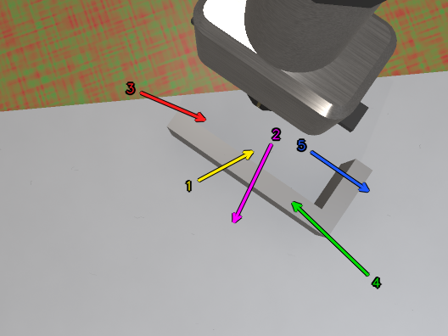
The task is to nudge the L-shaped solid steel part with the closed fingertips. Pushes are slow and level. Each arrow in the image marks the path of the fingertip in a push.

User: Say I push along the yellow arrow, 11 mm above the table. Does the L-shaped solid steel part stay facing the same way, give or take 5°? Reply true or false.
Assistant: false
